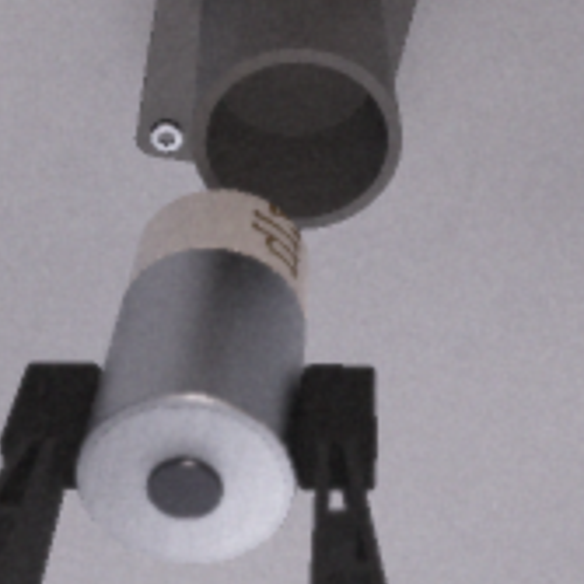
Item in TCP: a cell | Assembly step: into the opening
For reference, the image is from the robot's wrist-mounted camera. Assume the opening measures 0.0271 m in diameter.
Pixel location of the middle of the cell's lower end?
(223, 264)
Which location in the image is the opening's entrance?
(297, 143)
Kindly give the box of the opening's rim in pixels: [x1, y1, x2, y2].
[205, 62, 387, 218]
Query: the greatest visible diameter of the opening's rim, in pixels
183
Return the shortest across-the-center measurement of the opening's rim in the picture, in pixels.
156
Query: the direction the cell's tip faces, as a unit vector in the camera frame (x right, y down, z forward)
[-0.02, -0.51, 0.86]
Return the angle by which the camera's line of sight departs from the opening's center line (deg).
31
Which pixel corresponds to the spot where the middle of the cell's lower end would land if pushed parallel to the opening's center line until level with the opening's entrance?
(224, 236)
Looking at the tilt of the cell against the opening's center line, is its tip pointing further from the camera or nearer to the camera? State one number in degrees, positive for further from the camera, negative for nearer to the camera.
5
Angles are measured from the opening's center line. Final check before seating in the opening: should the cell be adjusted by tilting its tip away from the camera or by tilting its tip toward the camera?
It should be adjusted by tilting its tip 5° toward the camera.
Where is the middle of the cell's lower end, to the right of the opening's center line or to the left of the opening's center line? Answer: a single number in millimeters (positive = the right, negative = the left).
-11
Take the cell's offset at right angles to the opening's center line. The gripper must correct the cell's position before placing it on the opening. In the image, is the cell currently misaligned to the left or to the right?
To the left
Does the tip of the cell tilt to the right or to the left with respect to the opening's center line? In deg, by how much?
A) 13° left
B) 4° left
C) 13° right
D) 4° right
D
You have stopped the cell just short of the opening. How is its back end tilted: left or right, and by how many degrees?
Left, 4°
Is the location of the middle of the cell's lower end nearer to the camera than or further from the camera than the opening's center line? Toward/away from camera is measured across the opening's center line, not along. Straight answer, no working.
Further
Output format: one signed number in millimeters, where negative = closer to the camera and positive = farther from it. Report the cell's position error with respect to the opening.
17
